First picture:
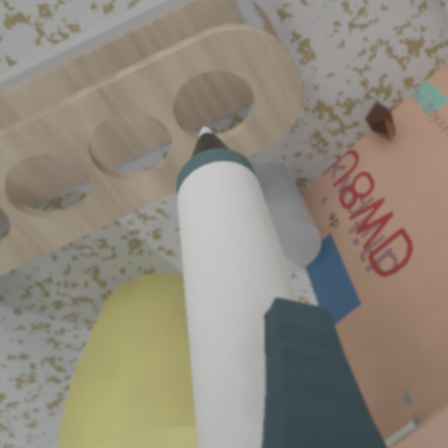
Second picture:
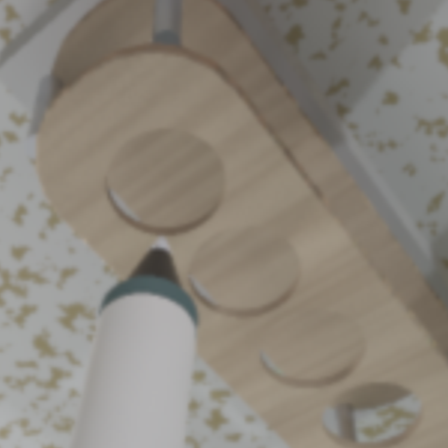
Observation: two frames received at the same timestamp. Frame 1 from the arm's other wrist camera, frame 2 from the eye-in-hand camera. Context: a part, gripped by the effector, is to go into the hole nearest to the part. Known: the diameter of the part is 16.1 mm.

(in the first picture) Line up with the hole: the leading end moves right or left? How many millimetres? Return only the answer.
3.5 mm right
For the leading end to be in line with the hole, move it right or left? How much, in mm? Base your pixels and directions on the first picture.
3.5 mm right
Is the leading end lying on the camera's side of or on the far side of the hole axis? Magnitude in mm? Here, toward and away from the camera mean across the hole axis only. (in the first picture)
1.7 mm to the camera's side
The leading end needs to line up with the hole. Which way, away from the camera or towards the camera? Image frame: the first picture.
away
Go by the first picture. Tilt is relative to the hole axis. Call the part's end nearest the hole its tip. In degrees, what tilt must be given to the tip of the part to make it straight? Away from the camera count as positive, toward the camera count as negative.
-3.8°
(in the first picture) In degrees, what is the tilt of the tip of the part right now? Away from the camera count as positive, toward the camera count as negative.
+3.8°
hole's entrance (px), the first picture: [214, 106]
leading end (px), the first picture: [205, 129]
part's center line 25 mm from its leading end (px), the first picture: [219, 196]
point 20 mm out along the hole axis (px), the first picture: [224, 153]
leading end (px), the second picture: [161, 240]
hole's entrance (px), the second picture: [165, 184]
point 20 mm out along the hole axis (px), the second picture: [162, 250]
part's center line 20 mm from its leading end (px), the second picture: [149, 313]
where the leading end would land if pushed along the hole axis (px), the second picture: [163, 203]
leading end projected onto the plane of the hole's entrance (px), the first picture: [200, 104]
